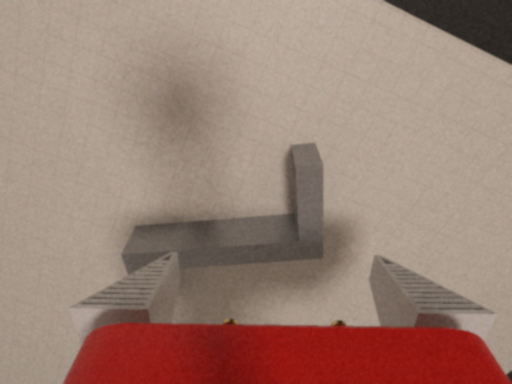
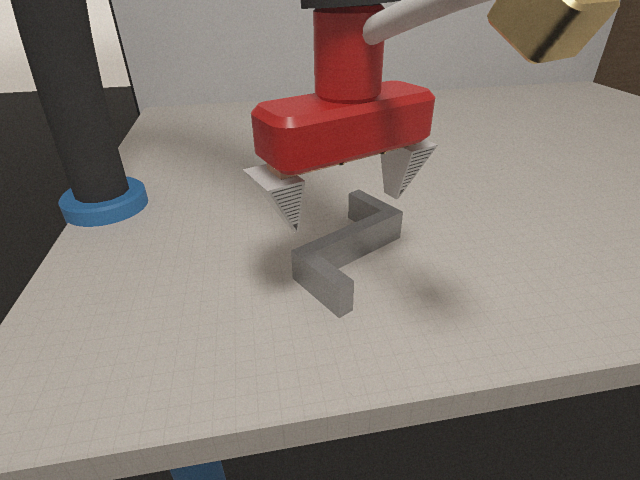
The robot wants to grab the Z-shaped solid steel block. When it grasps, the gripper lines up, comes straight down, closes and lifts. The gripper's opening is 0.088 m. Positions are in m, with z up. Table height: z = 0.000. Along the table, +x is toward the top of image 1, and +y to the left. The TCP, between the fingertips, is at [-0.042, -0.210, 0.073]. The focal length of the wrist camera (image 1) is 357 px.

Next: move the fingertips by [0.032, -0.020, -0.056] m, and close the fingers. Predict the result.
It swings in the fingers, since they grip too far from its center of mass.

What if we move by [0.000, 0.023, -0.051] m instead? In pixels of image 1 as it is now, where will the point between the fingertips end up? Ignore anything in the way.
[232, 206]

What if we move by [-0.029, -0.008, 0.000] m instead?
[290, 311]
